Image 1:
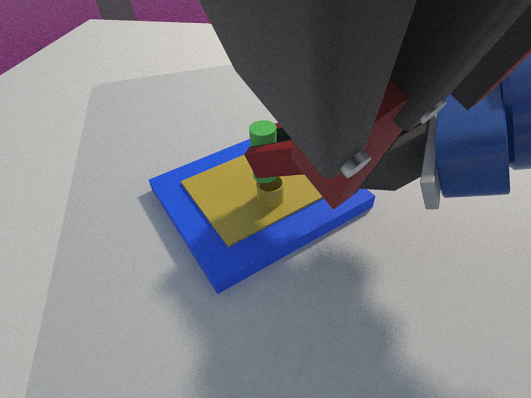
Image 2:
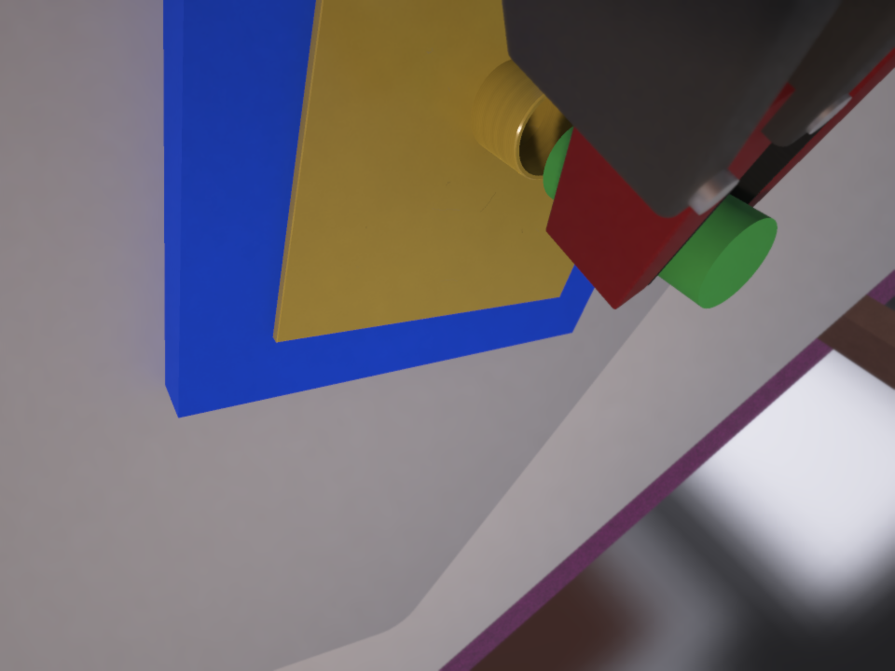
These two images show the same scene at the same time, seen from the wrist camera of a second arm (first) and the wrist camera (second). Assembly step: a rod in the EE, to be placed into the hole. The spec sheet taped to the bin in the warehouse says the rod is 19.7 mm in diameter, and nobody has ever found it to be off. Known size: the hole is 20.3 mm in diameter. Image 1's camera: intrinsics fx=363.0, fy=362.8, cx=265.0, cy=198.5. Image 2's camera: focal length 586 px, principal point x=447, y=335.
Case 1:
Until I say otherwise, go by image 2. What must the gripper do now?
Shift the rod 2.2 mm toward the top of the picture and 3.0 mm toward the viewer. Then guide it straight in.
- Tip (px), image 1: x=265, y=174
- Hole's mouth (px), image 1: x=269, y=182
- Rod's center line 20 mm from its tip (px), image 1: x=264, y=154
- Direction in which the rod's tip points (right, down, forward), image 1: [0.04, 0.71, 0.70]
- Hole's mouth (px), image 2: x=554, y=134
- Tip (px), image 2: x=576, y=161
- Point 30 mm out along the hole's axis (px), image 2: x=650, y=195
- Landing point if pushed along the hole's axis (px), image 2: x=555, y=148
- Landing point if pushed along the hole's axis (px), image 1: x=265, y=181
